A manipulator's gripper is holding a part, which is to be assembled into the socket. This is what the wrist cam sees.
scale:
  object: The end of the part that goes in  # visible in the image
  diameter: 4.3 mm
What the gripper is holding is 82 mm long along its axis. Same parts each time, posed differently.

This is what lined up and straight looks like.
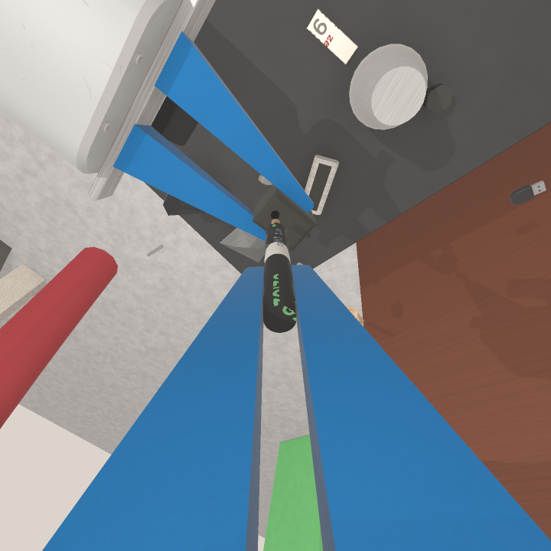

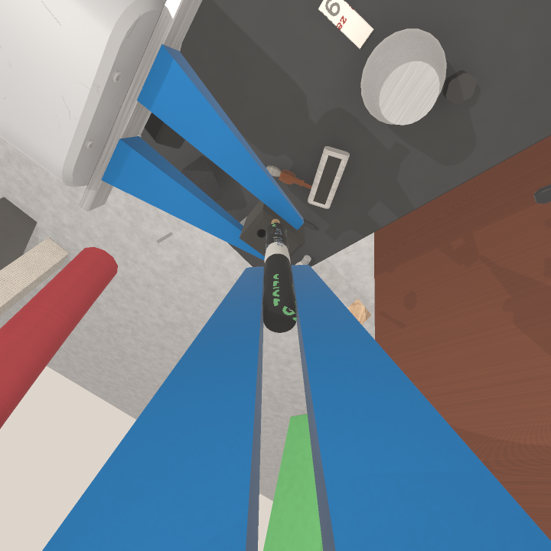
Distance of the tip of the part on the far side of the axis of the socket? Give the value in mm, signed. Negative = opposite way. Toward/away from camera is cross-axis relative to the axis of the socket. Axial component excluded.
-9
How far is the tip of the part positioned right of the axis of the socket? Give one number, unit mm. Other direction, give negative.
6
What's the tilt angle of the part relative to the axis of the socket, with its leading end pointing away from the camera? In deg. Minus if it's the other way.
5
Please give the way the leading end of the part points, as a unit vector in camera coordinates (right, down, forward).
[0.01, -0.49, 0.87]

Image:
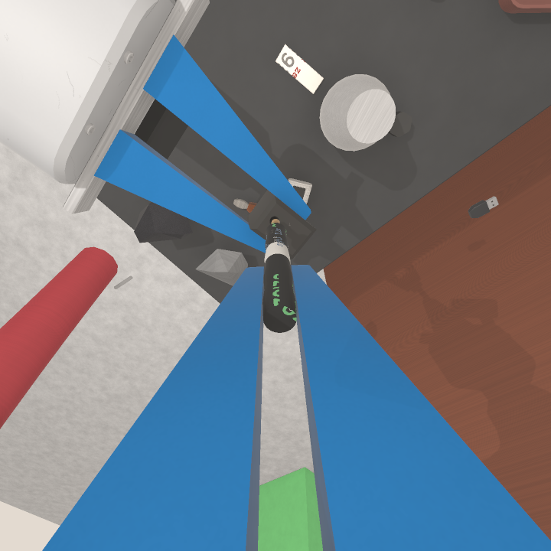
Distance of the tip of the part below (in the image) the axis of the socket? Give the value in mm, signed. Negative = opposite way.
0
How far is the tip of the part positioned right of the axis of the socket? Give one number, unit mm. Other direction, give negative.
0
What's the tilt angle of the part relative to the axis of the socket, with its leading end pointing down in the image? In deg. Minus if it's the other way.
-6
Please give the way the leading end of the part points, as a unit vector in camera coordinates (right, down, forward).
[0.01, -0.49, 0.87]

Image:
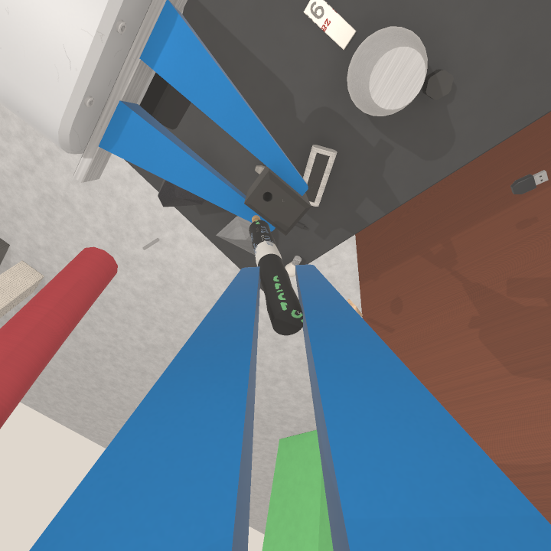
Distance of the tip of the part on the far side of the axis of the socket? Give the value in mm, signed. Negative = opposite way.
9
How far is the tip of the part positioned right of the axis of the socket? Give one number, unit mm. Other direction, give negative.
-5
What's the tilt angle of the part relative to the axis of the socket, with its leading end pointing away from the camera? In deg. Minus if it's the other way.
-1
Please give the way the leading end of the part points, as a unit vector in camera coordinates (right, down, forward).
[-0.14, -0.52, 0.84]

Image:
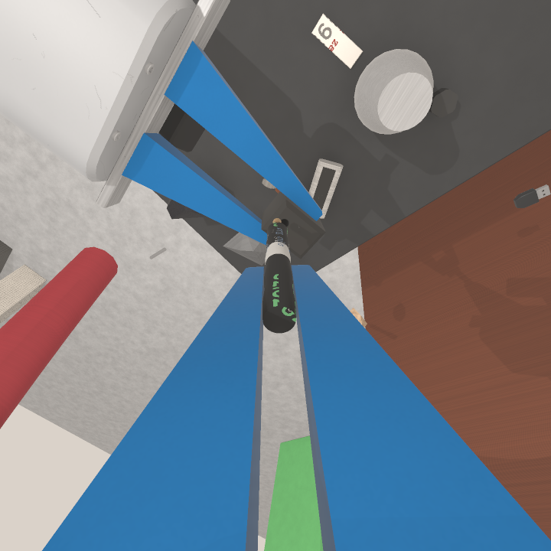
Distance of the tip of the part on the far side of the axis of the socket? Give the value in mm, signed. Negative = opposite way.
-5
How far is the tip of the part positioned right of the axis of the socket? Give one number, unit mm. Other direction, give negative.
-4
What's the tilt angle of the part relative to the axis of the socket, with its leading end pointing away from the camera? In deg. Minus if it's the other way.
0
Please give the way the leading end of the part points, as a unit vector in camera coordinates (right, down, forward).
[0.02, -0.49, 0.87]

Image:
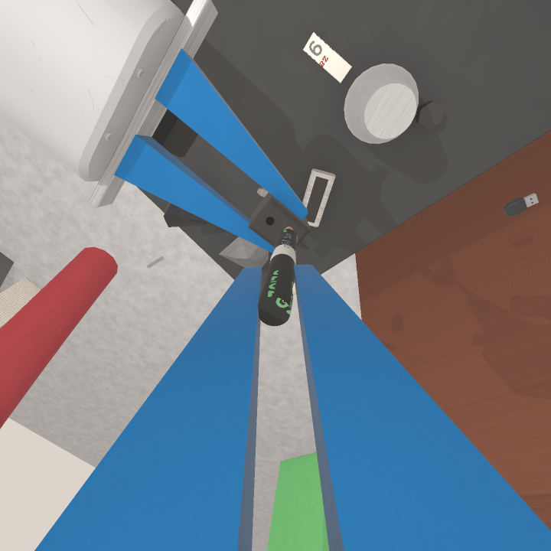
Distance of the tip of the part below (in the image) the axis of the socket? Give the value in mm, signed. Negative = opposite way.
0
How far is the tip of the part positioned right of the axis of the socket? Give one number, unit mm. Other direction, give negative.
10
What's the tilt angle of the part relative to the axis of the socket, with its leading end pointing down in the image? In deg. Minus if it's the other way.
2
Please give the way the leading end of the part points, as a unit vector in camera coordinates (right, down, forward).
[0.11, -0.41, 0.90]

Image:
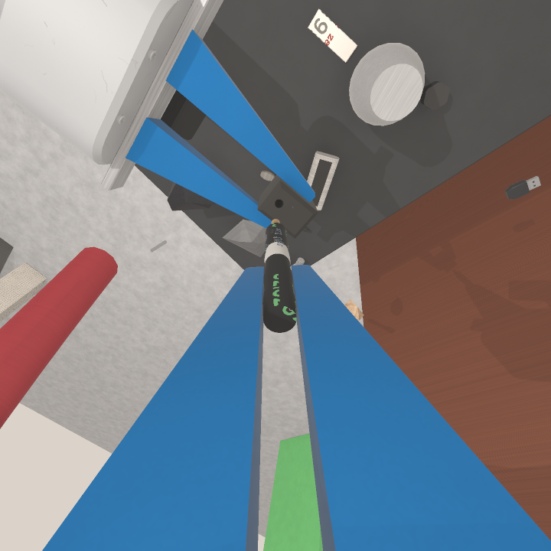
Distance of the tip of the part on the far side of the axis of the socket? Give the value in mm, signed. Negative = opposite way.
3
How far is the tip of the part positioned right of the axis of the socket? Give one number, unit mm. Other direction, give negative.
-3
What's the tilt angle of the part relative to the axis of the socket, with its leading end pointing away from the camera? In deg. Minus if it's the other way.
0
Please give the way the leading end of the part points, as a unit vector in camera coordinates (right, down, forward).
[0.01, -0.49, 0.87]

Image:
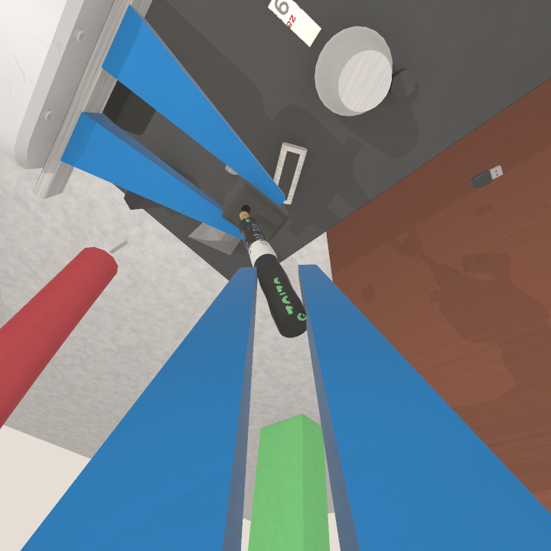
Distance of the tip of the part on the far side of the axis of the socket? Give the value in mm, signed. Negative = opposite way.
0
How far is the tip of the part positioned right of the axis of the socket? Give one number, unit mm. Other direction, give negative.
-1
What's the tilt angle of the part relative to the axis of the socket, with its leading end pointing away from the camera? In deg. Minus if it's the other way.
-3
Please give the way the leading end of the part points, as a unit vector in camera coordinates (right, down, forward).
[-0.23, -0.55, 0.80]
